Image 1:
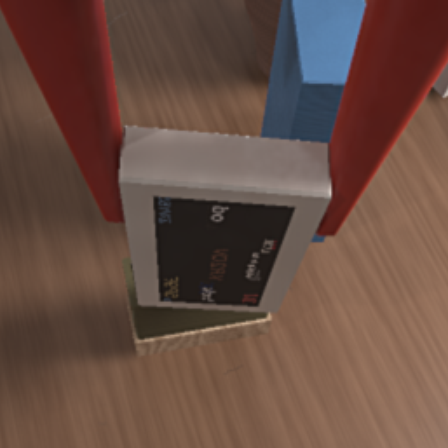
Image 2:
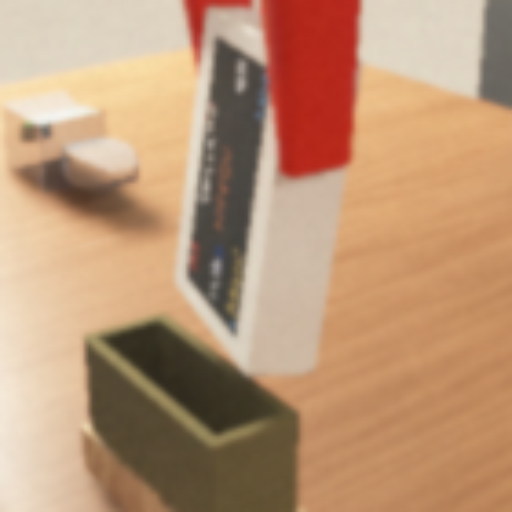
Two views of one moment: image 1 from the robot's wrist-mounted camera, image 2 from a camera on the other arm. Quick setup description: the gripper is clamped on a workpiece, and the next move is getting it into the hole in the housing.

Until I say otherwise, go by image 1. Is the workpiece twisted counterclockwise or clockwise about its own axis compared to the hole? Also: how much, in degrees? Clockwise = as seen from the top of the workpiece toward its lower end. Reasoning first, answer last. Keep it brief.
Across its lower end, its midline runs from (142, 286) to (274, 294)
Matched to the hole, that would run from (143, 301) to (272, 280)
So it's rolled about 14° clockwise
So: clockwise, 14°

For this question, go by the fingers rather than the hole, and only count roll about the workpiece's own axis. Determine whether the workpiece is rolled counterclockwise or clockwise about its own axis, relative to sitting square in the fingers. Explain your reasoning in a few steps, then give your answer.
Across its lower end, its midline runs from (142, 286) to (274, 294)
Square in the fingers, that would run from (142, 284) to (274, 296)
So it's rolled about 2° counterclockwise
So: counterclockwise

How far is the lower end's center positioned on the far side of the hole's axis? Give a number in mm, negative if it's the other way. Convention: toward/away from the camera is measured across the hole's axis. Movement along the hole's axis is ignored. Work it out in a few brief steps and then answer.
Image 1: lower end at (208, 290), hole at (200, 271)
Image 2: lower end at (239, 327), hole at (184, 372)
Let g be the gap along the axis, d the offset away from image 1's camera, and s the offset to the right in image 1
s ≈ 3.7 mm
In image 1 it looks -6.7 mm out along the axis: 0.6 g + 0.8 d - 0.01 s = -6.7
In image 2 it looks 9.8 mm out along the axis: 0.87 g - 0.13 d + 0.47 s = 9.8
Solving: g = 7.2 mm, d = -13.7 mm
So: -13.7

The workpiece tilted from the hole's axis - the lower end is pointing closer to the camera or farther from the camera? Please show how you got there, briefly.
If it were straight, the workpiece would be seen about 35° from end-on
It's seen about 27° from end-on
Its top leans 35 - 27 = 8° closer to the camera, so its lower end points farther from the camera
So: farther

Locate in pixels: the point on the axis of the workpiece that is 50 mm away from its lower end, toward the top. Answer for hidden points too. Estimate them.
(221, 204)

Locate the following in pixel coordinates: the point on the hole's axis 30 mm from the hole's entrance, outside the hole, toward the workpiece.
(202, 214)

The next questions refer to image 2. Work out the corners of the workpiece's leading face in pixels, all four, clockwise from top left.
(178, 286), (231, 285), (308, 373), (248, 376)

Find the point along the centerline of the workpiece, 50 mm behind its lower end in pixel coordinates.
(269, 107)

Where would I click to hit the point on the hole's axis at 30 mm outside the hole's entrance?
(181, 246)

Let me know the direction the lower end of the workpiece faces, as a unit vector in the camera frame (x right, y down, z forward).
[-0.15, 0.92, 0.37]

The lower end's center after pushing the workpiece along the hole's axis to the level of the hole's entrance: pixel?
(239, 355)

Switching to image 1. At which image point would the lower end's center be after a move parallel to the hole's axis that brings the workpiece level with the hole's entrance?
(208, 302)
